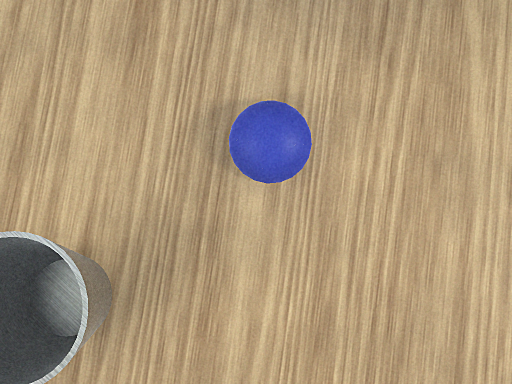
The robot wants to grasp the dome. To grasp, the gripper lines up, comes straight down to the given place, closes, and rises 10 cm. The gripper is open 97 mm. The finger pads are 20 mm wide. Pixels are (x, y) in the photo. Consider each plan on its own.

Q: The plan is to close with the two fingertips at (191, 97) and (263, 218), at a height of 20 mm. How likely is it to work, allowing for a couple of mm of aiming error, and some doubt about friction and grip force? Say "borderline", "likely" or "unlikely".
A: unlikely

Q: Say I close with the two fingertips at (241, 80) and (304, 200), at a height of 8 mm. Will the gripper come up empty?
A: No

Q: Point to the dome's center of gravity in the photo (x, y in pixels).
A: (270, 138)
